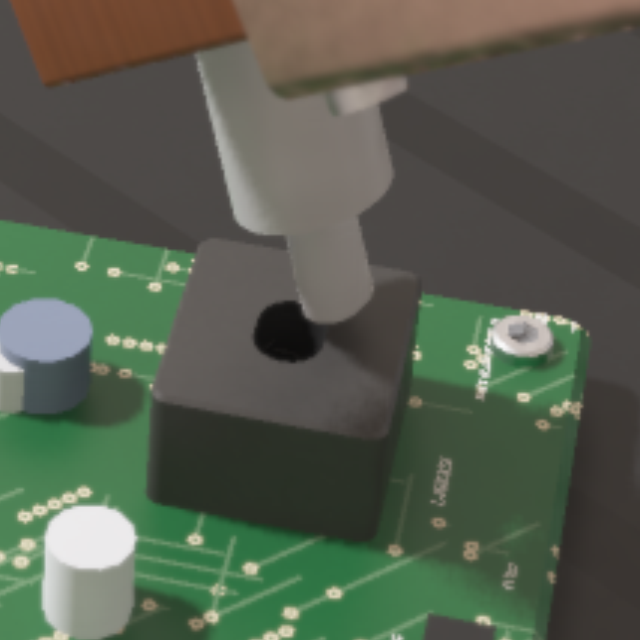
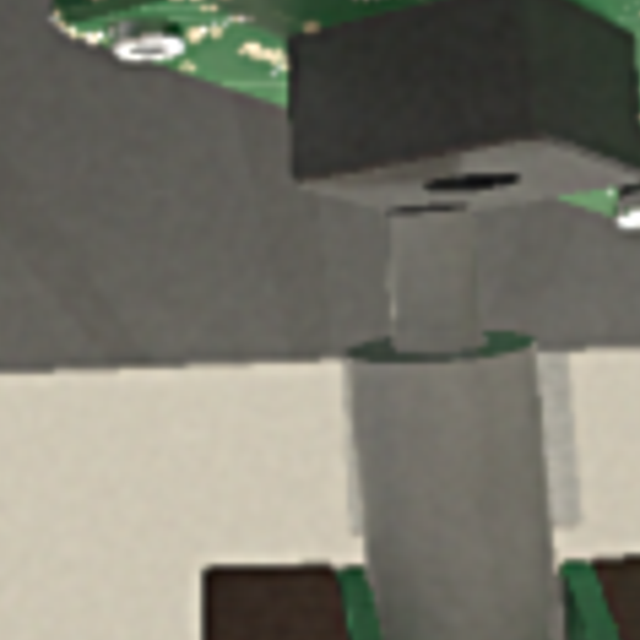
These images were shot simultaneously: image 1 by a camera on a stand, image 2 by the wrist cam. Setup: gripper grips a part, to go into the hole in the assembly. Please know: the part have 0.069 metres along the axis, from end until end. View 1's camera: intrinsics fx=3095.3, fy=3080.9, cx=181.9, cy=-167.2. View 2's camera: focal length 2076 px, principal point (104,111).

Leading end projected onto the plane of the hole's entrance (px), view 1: (337,323)
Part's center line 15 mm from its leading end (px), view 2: (446,419)
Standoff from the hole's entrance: 2.1 mm
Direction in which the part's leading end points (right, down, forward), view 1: [0.22, 0.92, 0.34]
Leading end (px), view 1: (339,302)

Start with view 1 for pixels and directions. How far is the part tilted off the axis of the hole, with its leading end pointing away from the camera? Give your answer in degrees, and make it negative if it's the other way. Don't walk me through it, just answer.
-10

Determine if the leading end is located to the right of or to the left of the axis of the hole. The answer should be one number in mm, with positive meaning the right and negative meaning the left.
+3.5

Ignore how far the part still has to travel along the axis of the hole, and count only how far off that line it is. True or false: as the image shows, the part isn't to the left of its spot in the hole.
True
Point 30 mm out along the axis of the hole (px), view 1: (318,11)
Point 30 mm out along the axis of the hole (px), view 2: (502,619)
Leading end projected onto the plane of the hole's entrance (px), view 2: (424,179)
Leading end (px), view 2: (426,208)
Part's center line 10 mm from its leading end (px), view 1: (312,188)

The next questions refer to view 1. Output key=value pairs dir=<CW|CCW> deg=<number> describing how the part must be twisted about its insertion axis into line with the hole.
dir=CCW deg=21

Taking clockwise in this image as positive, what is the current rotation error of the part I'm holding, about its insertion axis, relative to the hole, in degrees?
+21°
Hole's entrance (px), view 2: (471,183)
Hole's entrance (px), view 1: (290,331)

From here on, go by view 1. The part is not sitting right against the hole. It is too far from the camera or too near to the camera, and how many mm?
Too far from the camera, by 1.4 mm.

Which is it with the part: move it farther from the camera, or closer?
Move it closer to the camera, 1.4 mm.

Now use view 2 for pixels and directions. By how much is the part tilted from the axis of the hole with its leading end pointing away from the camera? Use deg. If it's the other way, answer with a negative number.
-19

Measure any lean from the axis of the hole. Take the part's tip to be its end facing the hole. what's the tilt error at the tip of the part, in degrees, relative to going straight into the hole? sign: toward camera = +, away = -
+19°

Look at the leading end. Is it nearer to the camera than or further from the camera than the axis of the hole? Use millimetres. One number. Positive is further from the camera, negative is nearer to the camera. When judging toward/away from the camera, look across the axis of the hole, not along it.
-2.0

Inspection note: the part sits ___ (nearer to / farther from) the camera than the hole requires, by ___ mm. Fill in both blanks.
Nearer to, 2.0 mm

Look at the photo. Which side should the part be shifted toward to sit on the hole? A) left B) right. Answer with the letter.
B
